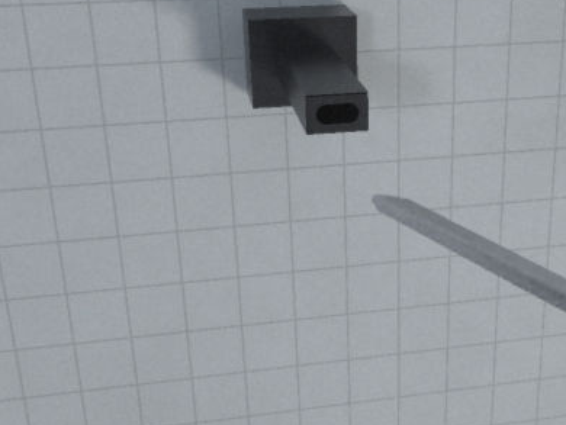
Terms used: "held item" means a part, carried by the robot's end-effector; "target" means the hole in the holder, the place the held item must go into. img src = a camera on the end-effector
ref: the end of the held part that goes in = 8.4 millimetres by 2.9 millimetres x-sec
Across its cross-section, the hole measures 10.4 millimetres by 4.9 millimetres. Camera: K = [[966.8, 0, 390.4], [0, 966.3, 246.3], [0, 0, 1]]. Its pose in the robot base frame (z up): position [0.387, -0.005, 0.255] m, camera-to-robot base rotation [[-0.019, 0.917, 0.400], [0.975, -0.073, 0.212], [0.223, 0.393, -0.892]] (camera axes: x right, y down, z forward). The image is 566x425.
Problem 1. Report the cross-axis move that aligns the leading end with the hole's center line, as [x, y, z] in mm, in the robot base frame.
[-2.5, 0.4, 0.0]
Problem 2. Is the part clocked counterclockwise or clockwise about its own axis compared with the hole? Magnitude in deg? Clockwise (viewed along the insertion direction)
16 degrees clockwise
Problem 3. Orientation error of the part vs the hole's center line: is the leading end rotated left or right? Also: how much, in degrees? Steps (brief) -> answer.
Leading end at [382, 199]
30 mm back along its center line: [482, 251]
If it were straight, that would be at [422, 263]
The difference has a component of 64.2 px right
At about 5.84 px/mm, that's 64.2 / 5.84 = 11.0 mm
Its tail end leans asin(11.0 / 30) = 22° that way, so its leading end points left
Final answer: 22 degrees left
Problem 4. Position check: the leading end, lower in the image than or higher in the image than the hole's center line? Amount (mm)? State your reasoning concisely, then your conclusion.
Leading end at [382, 199], hole at [337, 113]
Gap along the axis ≈ 51.4 mm
Pushed straight in, it lands at [336, 124]
Its miss has a component of 10.0 px down in the image
Scale that way ≈ 4.07 px/mm
Offset = 10.0 / 4.07 = 2.5 mm
Final answer: 2.5 mm lower
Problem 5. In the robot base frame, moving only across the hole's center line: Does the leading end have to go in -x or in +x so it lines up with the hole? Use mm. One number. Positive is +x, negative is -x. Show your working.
Move right ≈ 0.4 mm, along [-0.02, 1.00, 0.00]
Move down in the image ≈ -2.5 mm, along [1.00, 0.02, 0.00]
x: 0.4 × -0.02 + -2.5 × 1.0 = -2.5 mm
Final answer: -2.5
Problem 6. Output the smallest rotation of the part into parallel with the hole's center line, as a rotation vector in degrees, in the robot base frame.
[21, 1, 0]
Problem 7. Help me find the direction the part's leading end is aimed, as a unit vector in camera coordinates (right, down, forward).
[-0.57, -0.33, 0.76]
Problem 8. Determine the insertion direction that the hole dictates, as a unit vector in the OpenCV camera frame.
[-0.22, -0.39, 0.89]
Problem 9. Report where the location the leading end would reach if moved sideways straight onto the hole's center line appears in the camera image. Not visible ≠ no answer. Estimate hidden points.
[384, 186]
